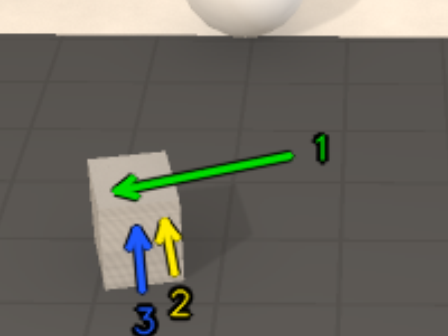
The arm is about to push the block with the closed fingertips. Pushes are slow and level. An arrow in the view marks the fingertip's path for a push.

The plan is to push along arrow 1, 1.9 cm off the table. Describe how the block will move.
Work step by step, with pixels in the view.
The push goes from (289, 155) to (116, 190).
In the view, it goes mostly left.
The center of mass is at (135, 219). Projected to the push's height, it's at (134, 208).
The push's line passes above the center of mass.
Pushing left, above the center of mass, turns it counterclockwise.
Answer: It slides, and turns counterclockwise by about 55° (seen from above).
